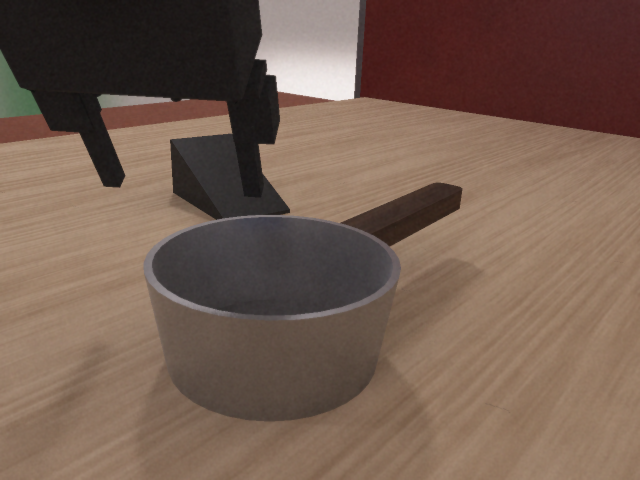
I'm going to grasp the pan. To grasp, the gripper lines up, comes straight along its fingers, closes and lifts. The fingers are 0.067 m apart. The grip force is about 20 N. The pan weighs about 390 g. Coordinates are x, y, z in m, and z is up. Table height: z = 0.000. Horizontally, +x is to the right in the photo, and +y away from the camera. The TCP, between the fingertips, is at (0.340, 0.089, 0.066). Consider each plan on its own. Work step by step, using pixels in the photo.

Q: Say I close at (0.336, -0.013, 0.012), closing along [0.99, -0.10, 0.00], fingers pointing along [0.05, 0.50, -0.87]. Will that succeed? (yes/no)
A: Open fingertips: (42, 382) and (204, 398)
Their height above the table: 0.012 m
Way in: a finger hits the pan at (228, 387).
Answer: no

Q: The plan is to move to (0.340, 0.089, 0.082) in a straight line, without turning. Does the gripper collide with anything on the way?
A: Path of the gripper's tip: (184, 187) to (182, 157)
Height above the table: 0.066 m to 0.082 m
Nothing is in the way.
Answer: No.
